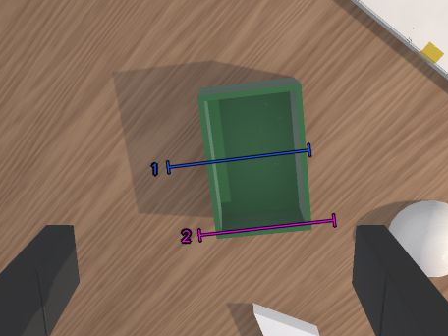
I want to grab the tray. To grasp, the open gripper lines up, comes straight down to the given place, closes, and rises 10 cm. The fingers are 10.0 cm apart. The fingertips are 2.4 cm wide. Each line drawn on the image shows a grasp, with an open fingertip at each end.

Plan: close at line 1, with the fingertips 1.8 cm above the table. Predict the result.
It's held firmly, and lifts cleanly.
